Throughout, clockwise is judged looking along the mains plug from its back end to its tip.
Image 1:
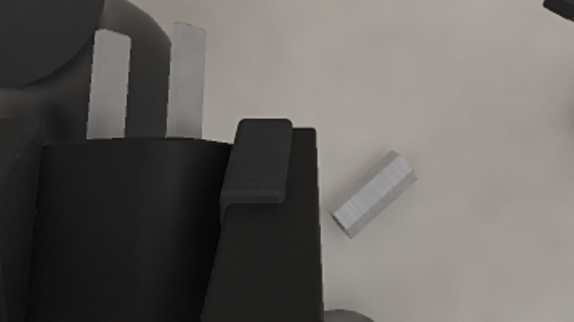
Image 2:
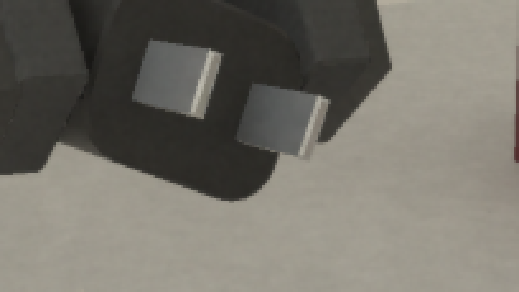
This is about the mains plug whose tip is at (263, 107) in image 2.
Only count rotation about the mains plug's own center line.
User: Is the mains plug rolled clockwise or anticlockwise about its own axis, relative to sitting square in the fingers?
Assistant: anticlockwise
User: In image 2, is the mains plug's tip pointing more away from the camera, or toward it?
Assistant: toward
